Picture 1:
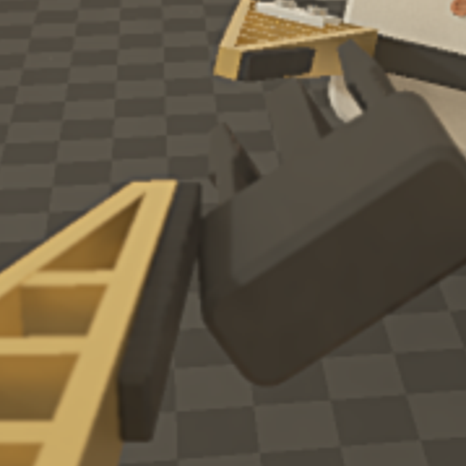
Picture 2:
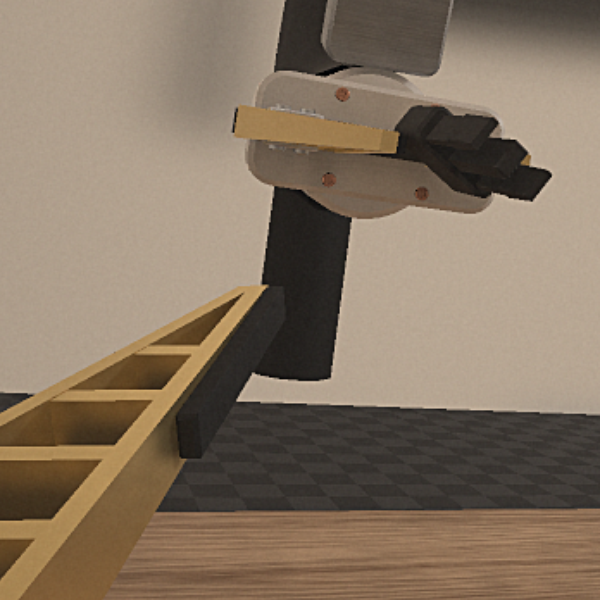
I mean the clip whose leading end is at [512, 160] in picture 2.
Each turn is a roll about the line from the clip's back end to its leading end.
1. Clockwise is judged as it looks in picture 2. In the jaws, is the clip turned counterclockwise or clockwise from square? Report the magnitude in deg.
31.7° clockwise
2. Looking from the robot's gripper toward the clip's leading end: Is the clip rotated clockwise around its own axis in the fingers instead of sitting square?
No
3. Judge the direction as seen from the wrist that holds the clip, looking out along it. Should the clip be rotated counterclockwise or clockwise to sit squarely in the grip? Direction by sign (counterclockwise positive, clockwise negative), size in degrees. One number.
-31.7
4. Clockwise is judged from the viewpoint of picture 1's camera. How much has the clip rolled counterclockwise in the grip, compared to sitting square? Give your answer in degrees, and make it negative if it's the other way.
31.7
